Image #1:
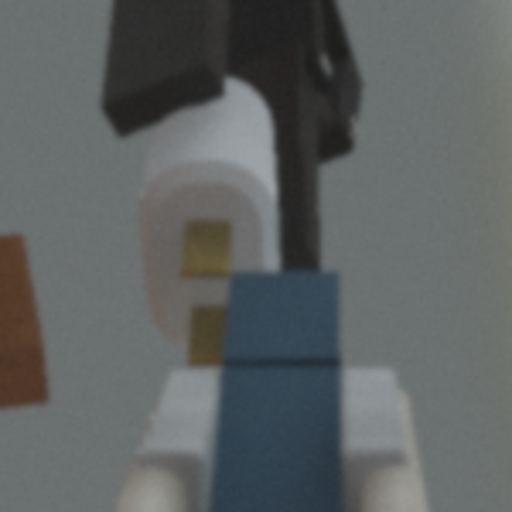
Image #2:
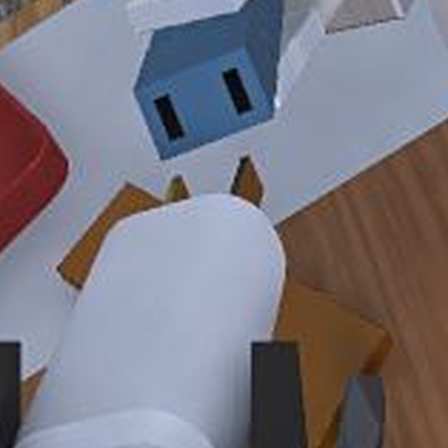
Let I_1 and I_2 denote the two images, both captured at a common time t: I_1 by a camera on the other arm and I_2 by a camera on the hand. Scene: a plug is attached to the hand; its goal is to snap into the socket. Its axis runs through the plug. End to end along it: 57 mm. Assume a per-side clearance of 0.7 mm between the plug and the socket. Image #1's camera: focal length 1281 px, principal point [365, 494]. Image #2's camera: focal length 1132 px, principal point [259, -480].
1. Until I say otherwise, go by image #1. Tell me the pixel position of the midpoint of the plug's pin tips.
[208, 319]

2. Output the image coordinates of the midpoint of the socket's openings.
[287, 341]

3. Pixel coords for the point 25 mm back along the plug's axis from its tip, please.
[212, 240]

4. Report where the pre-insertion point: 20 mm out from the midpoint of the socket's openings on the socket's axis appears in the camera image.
[290, 251]

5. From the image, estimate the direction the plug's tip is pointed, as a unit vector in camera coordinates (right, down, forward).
[0.08, 0.57, -0.82]

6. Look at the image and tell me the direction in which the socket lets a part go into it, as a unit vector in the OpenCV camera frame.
[0.02, 0.70, -0.71]

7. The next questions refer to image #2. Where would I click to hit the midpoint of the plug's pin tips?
[218, 181]

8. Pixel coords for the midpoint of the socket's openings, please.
[203, 104]

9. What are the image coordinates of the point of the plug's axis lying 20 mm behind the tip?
[188, 272]

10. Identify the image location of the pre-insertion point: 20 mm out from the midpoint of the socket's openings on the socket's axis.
[189, 170]

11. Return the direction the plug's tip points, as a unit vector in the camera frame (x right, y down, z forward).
[0.19, -0.11, 0.98]

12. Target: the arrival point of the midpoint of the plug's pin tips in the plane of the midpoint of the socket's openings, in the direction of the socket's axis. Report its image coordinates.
[221, 162]

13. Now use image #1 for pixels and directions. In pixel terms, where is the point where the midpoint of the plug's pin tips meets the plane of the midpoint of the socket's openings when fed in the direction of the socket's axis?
[205, 347]

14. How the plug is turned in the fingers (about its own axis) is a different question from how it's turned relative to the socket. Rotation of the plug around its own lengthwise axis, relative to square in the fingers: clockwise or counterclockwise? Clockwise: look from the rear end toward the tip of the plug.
Counterclockwise

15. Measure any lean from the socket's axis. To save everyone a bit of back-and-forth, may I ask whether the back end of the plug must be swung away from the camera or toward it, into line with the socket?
Toward

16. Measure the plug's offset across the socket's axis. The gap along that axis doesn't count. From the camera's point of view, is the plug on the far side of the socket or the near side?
The far side

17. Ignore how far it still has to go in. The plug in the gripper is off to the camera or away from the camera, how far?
Away from the camera, 1.9 mm.

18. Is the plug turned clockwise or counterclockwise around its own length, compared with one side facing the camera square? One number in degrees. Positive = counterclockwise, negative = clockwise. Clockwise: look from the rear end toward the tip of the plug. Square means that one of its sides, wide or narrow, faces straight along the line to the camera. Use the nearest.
-6

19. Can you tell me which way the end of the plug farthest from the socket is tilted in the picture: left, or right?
Left

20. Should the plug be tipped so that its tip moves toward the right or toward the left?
Its tip should move toward the left.

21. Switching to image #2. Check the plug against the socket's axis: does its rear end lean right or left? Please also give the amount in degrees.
Left, 6°

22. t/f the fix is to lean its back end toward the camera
true

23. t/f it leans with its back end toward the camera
false
